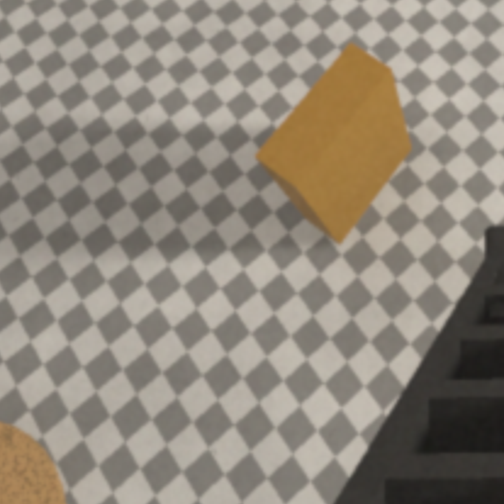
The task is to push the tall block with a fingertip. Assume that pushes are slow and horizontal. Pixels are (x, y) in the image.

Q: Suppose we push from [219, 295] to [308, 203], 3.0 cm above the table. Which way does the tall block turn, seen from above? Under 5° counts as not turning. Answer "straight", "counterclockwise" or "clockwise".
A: straight
